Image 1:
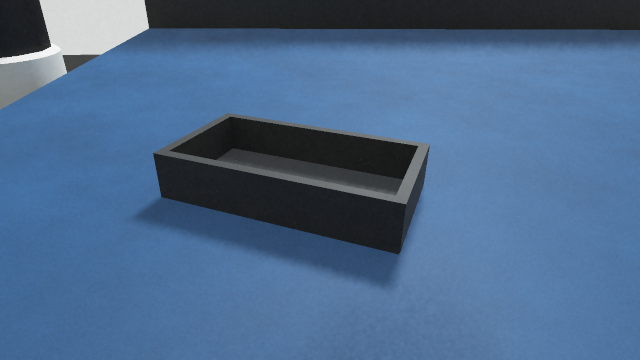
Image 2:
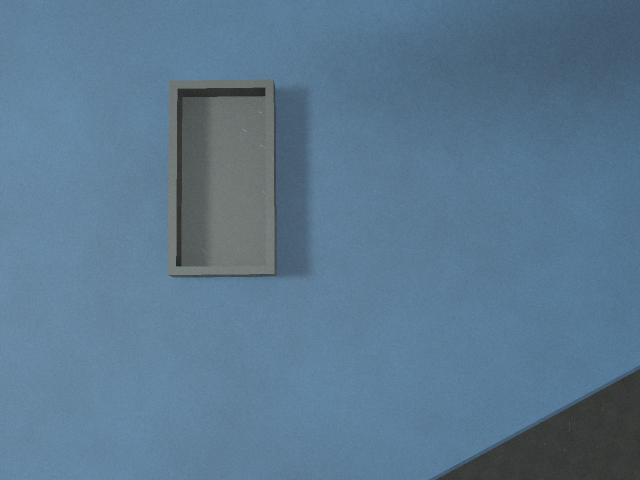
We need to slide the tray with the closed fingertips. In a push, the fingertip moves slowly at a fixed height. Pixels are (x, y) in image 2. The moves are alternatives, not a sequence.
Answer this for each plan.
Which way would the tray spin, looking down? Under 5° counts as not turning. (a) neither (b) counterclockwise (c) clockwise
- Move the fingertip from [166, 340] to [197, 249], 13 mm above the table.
a
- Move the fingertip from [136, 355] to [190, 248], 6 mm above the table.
a
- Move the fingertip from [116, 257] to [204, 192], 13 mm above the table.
b
